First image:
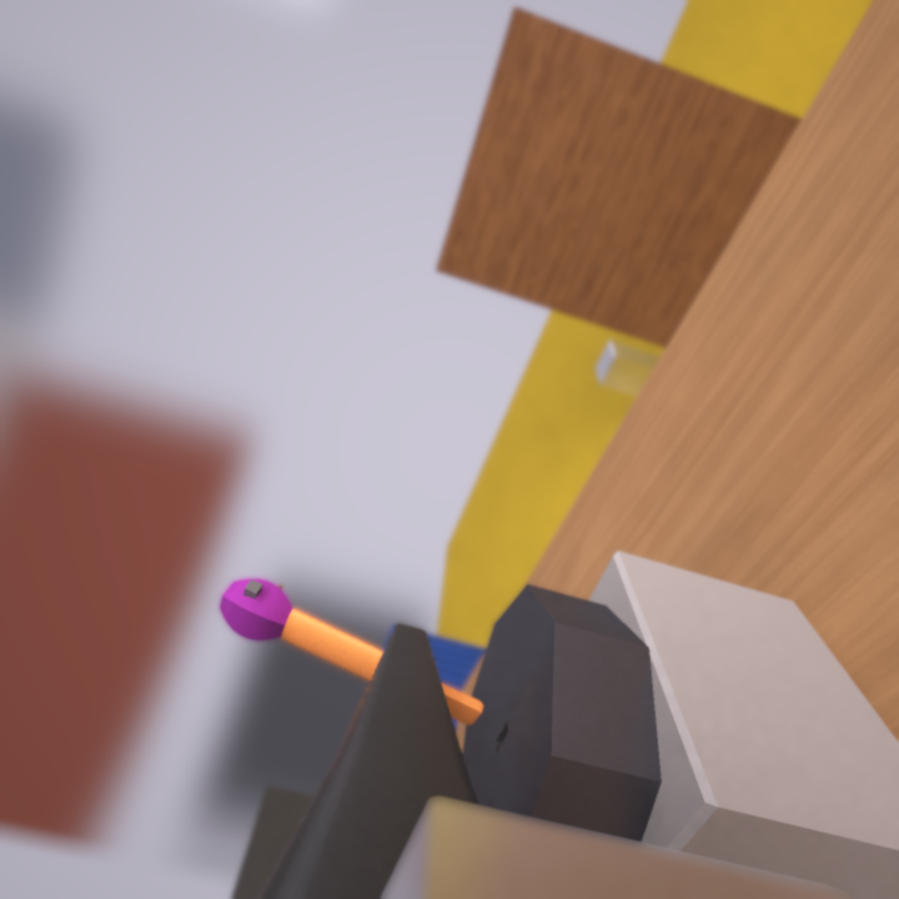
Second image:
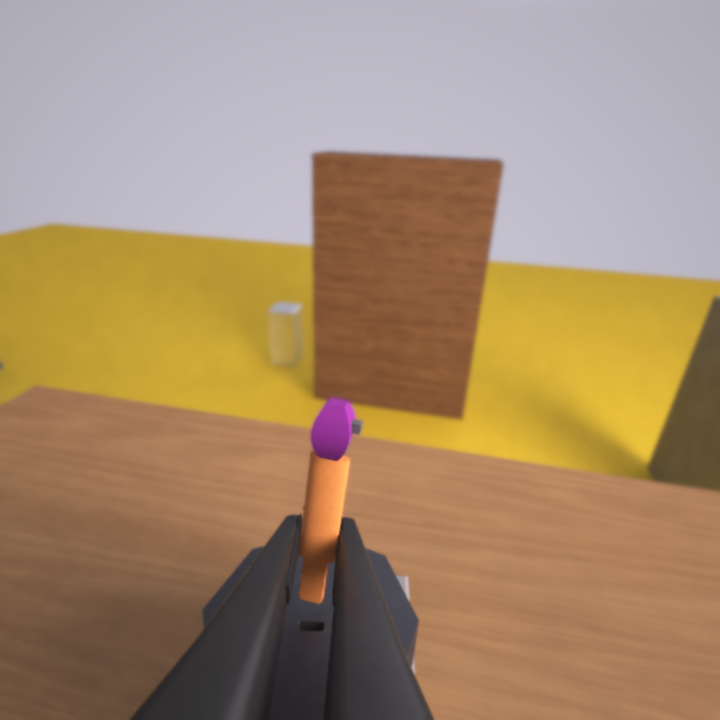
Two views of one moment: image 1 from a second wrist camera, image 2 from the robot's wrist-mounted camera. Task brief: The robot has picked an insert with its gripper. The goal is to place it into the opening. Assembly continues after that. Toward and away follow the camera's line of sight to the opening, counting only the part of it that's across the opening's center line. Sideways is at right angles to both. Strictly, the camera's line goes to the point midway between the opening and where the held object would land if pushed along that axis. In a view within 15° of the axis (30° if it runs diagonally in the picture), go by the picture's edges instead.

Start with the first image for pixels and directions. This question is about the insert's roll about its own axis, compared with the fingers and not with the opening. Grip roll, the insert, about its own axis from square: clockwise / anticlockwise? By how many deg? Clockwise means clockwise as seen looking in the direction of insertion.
Clockwise, 8°
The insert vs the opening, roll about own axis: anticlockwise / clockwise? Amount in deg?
Clockwise, 9°
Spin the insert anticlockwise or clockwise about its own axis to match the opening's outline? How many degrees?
Anticlockwise, 9°
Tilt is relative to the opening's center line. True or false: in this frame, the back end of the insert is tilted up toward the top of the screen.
True
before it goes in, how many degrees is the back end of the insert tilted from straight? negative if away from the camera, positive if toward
-2°
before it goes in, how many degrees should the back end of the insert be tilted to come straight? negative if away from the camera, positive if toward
+2°
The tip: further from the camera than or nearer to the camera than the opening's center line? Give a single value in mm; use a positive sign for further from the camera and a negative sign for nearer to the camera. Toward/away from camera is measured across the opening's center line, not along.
3.0
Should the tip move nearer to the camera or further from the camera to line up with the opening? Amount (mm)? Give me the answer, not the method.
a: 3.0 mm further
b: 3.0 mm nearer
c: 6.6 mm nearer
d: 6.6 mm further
b
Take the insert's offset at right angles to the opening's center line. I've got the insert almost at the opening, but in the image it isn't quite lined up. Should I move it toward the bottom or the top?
bottom
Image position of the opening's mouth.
(501, 737)
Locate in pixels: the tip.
(477, 715)
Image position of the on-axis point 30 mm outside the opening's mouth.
(348, 699)
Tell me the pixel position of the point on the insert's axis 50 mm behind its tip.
(246, 604)
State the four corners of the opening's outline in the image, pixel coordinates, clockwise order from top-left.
(506, 720), (507, 732), (496, 753), (495, 742)
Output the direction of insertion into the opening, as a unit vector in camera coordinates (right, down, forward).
[0.95, 0.28, 0.11]
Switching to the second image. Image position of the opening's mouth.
(310, 625)
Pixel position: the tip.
(310, 598)
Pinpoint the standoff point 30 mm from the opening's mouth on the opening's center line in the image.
(309, 539)
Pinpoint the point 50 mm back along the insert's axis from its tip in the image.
(334, 421)
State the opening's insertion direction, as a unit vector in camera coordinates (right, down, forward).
[-0.04, 0.90, 0.44]
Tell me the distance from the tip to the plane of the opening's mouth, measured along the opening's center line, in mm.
4.6 mm
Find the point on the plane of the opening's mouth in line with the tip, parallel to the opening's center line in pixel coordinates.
(310, 610)
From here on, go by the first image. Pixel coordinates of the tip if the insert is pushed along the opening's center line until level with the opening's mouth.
(499, 720)
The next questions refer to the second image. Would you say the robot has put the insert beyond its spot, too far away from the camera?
Yes
